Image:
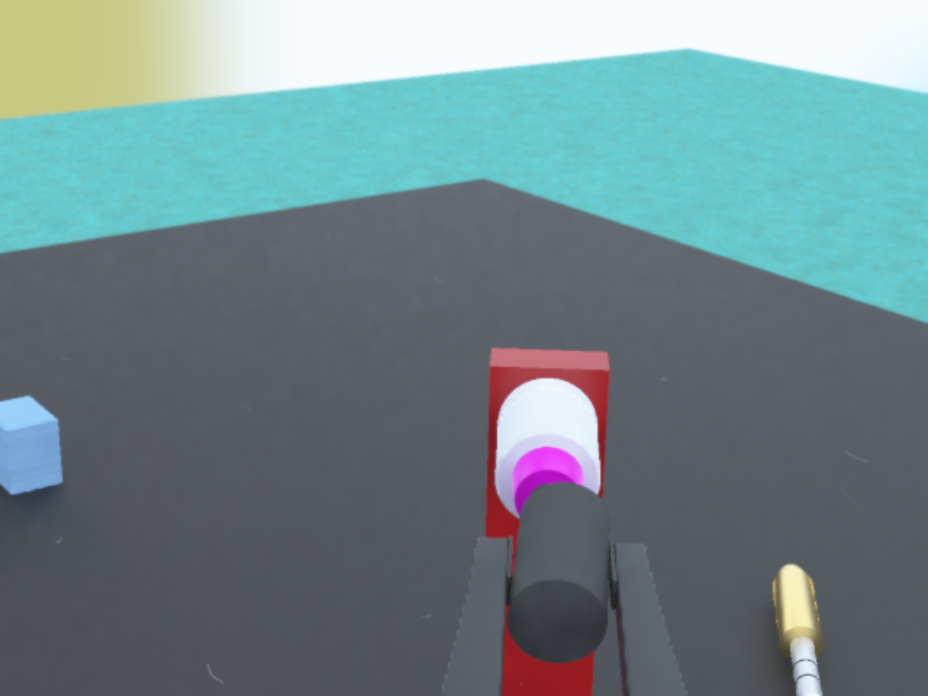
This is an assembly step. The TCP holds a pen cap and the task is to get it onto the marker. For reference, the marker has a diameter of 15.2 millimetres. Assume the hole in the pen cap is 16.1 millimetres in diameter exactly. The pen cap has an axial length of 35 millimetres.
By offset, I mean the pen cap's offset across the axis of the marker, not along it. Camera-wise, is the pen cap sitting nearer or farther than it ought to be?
farther
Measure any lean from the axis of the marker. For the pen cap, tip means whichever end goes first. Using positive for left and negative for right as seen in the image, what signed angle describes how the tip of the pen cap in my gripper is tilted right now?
-3°
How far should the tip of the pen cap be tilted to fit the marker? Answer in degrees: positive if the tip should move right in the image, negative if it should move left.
-3°
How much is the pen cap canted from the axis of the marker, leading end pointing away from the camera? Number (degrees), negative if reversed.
-5
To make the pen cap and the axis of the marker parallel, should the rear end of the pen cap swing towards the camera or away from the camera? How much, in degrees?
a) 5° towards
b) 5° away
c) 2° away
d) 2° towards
a
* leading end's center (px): (565, 520)
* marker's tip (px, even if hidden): (547, 514)
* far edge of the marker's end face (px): (548, 524)
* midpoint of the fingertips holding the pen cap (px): (560, 552)
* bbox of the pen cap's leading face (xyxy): [520, 481, 610, 558]
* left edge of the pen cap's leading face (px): (520, 519)
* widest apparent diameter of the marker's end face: 23 px
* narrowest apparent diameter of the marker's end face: 21 px
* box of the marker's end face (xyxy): [536, 504, 559, 524]
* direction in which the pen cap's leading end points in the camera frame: [0.10, -0.42, 0.90]
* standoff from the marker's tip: 1 mm
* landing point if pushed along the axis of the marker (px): (565, 517)
